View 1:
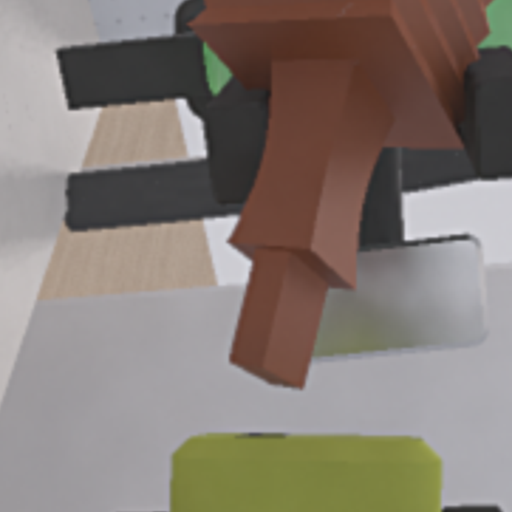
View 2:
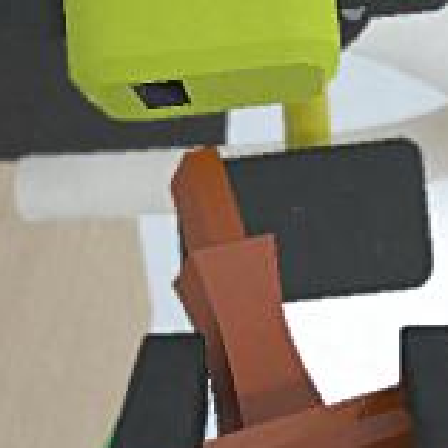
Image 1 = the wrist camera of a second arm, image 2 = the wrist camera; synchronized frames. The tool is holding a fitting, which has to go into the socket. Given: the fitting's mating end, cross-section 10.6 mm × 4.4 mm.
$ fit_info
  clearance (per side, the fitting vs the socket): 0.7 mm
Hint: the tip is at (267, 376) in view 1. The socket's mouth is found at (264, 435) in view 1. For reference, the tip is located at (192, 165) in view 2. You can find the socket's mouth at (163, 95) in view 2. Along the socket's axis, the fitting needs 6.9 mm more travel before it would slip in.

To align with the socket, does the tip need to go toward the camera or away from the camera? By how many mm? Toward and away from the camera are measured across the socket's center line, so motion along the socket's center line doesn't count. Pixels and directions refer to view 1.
Away, 10.0 mm

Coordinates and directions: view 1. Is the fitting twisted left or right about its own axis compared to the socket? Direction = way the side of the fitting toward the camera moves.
Left

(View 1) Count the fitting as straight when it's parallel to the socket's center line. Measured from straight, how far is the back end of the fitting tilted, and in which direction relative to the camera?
7°, away from the camera

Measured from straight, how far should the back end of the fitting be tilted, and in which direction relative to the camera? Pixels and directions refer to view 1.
7°, toward the camera

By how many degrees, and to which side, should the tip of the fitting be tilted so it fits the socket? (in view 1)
13° to the right

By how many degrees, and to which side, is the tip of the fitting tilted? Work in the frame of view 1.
13° to the left

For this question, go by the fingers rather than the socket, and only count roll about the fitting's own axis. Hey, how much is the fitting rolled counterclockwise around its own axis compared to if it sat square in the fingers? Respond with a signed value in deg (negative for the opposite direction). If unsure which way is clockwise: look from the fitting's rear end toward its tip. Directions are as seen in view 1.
-19
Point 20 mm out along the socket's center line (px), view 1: (266, 271)
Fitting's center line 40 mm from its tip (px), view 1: (346, 45)
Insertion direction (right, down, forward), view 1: [-0.01, 1.00, 0.03]
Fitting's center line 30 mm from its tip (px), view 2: (261, 394)
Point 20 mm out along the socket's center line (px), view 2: (179, 264)
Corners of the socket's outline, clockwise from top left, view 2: (130, 85), (180, 79), (192, 104), (147, 109)
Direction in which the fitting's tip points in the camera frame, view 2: [-0.31, -0.91, 0.27]
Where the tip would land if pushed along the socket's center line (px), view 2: (186, 112)
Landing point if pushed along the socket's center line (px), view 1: (266, 438)
